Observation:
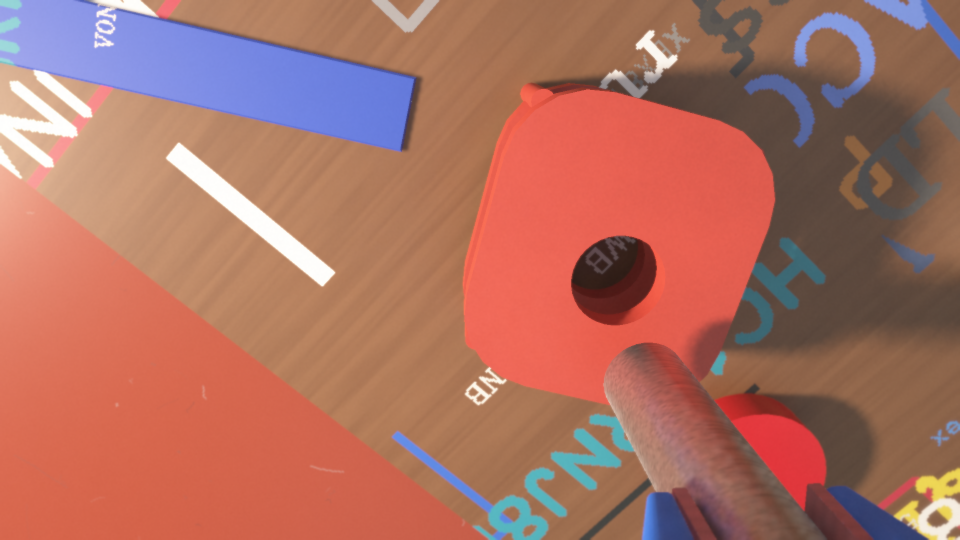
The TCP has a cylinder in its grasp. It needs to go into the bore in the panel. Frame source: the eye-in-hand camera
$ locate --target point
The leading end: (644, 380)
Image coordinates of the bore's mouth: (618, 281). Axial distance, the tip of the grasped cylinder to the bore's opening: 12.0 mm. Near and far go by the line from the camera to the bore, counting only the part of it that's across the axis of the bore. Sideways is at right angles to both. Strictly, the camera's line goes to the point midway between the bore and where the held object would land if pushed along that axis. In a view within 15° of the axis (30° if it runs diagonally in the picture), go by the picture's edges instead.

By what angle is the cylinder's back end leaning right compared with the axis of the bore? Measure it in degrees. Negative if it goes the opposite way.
2

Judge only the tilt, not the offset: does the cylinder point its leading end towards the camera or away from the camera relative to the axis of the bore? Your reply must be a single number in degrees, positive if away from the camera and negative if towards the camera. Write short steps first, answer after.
Leading end at (644, 380)
30 mm back along its center line: (699, 464)
If it were straight, that would be at (690, 461)
The difference has a component of 6.6 px away from the camera
At about 5.26 px/mm, that's 6.6 / 5.26 = 1.3 mm
Its back end leans asin(1.3 / 30) = 2° that way, so its leading end points towards the camera
So: -2

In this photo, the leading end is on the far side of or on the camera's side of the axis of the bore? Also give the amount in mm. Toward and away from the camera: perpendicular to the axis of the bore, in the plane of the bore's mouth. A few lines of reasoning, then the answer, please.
Leading end at (644, 380), bore at (618, 281)
Gap along the axis ≈ 12.0 mm
Pushed straight in, it lands at (630, 355)
Its miss has a component of 70.6 px away from the camera
Scale that way ≈ 4.27 px/mm
Offset = 70.6 / 4.27 = 16.5 mm
So: 16.5 mm to the far side
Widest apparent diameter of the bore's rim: 96 px
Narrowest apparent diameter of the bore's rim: 87 px
